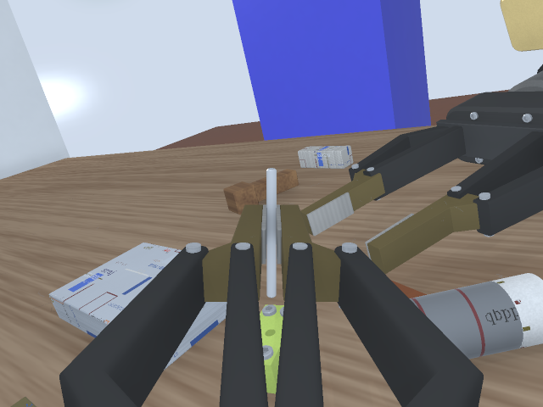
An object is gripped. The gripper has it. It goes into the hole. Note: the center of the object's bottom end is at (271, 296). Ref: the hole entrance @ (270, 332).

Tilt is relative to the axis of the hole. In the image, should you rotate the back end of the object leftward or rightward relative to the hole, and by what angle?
Leftward, 13°
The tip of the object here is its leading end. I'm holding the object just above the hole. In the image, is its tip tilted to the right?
No
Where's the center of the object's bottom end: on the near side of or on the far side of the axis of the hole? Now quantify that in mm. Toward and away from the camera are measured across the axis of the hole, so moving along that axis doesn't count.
11.4 mm to the far side
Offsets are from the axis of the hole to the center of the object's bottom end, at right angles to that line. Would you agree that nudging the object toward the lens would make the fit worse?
No
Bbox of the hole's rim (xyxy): [265, 329, 275, 336]
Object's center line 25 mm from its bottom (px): (271, 245)
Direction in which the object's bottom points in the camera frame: [0.00, 0.96, 0.29]
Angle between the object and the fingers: 90°
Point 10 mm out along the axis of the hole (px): (265, 313)
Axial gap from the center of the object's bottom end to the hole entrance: 10.2 mm
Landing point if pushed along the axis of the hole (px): (276, 315)
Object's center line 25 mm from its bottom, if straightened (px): (258, 247)
